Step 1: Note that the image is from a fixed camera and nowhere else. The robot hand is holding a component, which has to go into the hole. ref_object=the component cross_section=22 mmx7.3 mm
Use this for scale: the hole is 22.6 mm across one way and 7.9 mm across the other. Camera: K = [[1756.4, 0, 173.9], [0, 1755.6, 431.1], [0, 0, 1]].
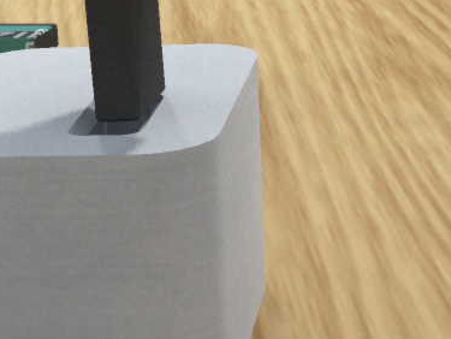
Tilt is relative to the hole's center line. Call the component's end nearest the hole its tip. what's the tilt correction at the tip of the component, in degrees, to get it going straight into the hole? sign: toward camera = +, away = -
-2°

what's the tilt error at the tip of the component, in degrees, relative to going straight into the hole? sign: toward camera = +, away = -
+2°

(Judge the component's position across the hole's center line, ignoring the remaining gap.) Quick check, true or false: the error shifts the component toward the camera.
False

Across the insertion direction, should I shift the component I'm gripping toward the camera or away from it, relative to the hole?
I should shift it toward the camera.

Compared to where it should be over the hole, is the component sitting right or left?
right

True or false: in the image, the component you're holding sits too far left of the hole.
False

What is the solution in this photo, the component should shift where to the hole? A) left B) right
A
